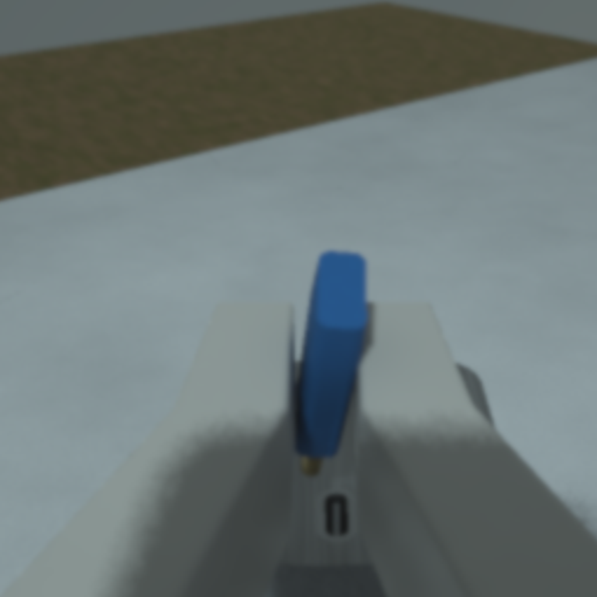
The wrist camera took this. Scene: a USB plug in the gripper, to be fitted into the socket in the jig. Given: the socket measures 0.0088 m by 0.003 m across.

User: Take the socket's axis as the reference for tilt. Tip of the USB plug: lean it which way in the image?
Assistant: Right
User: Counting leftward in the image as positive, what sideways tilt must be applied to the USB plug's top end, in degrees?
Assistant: 6°
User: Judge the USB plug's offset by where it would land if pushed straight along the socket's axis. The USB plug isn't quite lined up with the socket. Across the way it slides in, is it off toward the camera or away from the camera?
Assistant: away
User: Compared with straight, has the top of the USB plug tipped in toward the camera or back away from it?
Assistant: It has tipped 28 degrees in toward the camera.
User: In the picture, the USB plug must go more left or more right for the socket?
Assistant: More right
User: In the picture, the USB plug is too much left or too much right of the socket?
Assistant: Too much left
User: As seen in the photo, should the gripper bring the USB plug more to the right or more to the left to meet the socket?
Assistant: It should bring it more to the right.
